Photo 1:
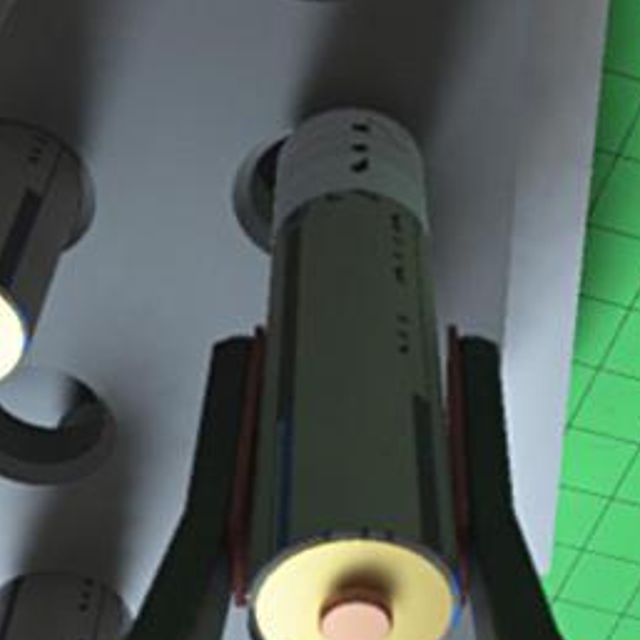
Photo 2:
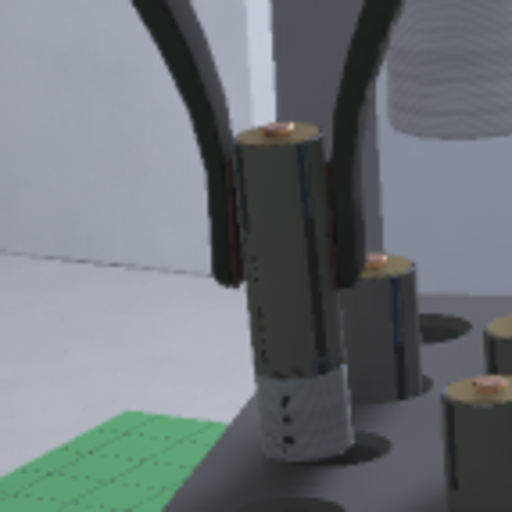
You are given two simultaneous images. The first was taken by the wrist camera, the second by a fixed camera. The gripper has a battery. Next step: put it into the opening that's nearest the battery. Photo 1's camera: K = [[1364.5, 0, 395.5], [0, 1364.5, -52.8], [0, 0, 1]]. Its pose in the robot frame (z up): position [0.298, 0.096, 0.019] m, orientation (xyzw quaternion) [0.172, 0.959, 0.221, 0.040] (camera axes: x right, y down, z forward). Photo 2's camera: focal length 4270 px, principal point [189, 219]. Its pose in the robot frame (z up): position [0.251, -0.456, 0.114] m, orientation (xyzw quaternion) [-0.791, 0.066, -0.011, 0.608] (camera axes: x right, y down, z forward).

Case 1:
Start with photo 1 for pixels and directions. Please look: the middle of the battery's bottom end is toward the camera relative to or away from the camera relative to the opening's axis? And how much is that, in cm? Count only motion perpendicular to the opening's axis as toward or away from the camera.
0.53 cm toward

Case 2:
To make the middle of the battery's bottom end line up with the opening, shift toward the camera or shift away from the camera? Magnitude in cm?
0.53 cm away

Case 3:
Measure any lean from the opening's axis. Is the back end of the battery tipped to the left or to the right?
right

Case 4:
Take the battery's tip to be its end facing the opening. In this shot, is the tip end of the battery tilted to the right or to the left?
It's tilted to the left.

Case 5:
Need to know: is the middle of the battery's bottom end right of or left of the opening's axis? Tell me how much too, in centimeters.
0.27 cm right
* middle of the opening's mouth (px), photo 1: [320, 199]
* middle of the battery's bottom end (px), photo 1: [349, 167]
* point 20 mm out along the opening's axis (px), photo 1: [309, 336]
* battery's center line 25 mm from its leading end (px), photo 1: [351, 344]
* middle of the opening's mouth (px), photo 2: [334, 448]
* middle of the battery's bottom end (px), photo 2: [307, 448]
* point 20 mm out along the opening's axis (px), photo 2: [327, 325]
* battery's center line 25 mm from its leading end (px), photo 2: [292, 292]
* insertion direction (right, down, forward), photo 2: [0.06, 0.96, 0.26]
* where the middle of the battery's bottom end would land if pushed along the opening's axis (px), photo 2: [308, 458]
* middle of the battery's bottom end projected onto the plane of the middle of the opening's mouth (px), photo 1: [350, 157]

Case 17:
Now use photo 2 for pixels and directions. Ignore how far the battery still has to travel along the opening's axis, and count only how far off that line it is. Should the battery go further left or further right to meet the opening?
right

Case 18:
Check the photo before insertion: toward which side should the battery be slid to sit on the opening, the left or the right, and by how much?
The right, 4.1 mm
